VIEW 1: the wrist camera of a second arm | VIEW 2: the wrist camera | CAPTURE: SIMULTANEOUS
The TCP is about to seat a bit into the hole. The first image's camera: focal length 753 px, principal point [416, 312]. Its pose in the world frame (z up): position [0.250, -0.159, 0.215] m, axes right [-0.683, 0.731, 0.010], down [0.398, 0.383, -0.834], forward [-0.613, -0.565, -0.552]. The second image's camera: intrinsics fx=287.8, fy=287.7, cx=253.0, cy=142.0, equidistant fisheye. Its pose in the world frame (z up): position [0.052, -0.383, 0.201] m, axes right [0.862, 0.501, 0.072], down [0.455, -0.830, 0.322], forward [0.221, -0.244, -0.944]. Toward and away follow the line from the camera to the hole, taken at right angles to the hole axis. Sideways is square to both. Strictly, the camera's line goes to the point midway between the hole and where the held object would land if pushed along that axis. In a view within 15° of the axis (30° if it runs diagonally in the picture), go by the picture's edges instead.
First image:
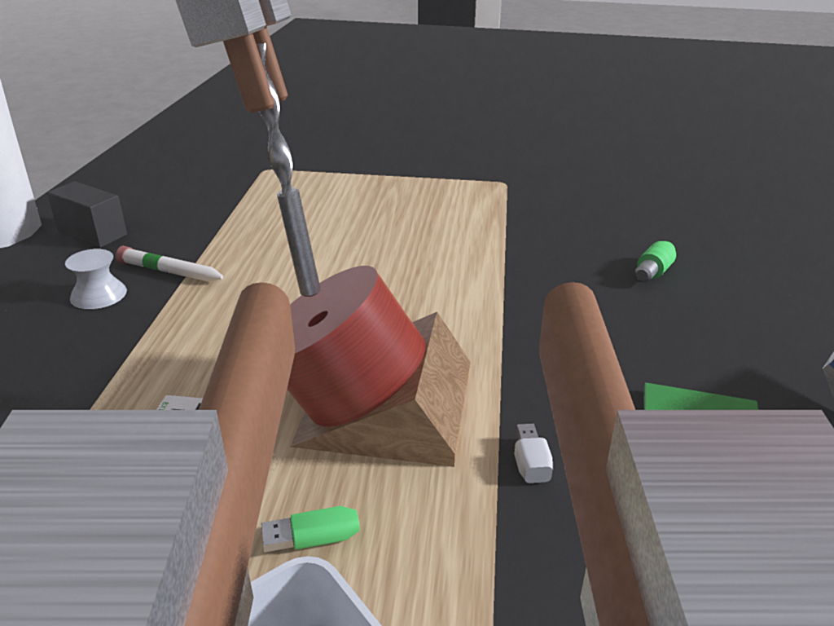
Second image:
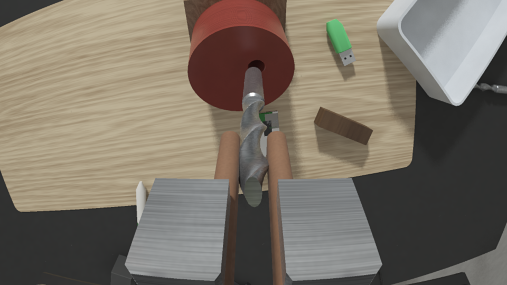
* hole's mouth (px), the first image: [317, 318]
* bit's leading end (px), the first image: [310, 293]
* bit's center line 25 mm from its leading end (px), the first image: [299, 242]
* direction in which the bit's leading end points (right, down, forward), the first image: [0.14, 0.88, 0.45]
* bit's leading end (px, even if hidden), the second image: [253, 74]
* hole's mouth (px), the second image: [256, 67]
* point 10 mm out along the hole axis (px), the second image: [258, 77]
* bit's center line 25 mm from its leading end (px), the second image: [253, 87]
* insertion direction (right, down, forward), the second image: [-0.10, -0.77, 0.63]
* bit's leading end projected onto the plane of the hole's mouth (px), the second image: [251, 63]
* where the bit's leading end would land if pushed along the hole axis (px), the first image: [325, 312]

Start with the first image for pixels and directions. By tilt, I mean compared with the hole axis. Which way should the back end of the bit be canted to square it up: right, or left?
It should be canted left.

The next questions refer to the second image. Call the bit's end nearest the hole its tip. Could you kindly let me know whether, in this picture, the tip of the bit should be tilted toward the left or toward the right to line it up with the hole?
The tip should be tilted toward the left.

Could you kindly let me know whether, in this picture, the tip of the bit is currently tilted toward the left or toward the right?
The tip is tilted toward the right.
